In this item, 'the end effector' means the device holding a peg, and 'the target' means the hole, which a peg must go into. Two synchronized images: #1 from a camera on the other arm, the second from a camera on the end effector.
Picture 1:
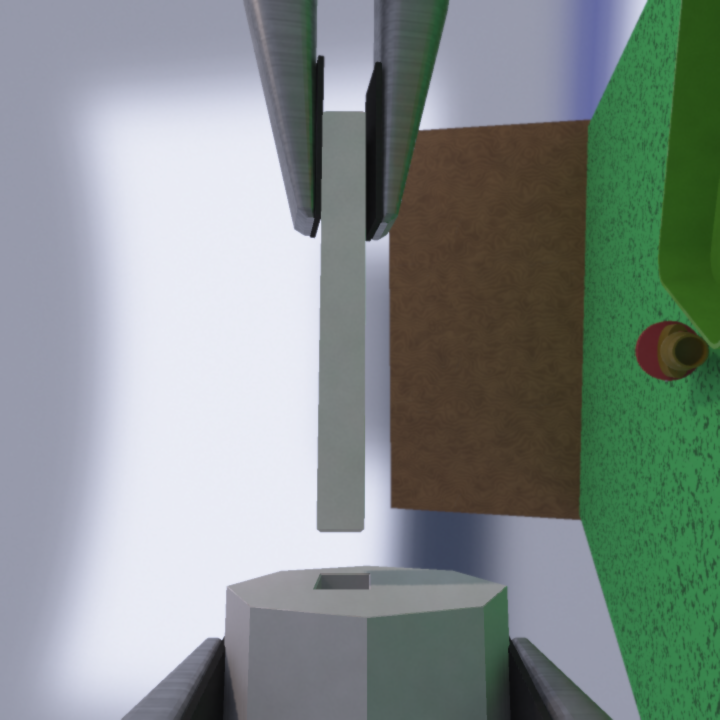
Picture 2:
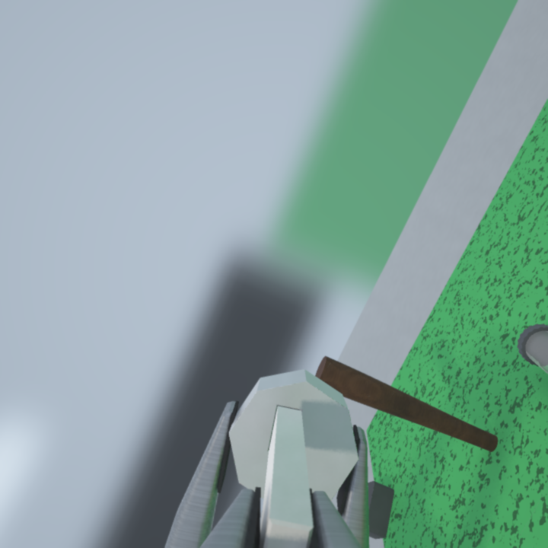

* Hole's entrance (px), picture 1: (343, 580)
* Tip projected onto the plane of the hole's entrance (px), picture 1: (341, 578)

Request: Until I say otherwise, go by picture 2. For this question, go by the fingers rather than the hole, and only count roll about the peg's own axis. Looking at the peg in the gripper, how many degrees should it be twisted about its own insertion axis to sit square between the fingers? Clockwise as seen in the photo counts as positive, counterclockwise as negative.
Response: -10°

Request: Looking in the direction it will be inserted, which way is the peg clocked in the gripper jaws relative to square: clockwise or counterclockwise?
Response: Clockwise

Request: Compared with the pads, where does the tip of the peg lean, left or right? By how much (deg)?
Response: 0 deg
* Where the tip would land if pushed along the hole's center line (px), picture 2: (285, 423)

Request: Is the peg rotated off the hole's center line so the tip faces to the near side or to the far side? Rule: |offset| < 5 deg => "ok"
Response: ok
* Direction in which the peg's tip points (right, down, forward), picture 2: [0.02, 0.01, 1.00]

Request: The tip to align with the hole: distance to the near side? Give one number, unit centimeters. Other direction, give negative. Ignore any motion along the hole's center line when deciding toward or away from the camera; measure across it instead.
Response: -0.3

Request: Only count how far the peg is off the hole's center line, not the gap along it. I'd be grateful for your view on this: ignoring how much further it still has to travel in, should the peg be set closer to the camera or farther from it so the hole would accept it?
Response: farther
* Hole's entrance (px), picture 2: (285, 430)
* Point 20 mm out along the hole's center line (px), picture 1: (344, 481)
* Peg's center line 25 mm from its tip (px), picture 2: (284, 453)
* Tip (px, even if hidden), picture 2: (285, 430)
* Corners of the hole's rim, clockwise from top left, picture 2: (277, 405), (301, 410), (292, 455), (268, 450)
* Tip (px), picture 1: (342, 529)
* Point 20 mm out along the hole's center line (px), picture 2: (284, 447)

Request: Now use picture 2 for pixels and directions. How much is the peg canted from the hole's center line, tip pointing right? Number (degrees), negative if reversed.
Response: 0

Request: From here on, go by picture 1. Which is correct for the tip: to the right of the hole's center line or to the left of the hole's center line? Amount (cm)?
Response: 0.0 cm
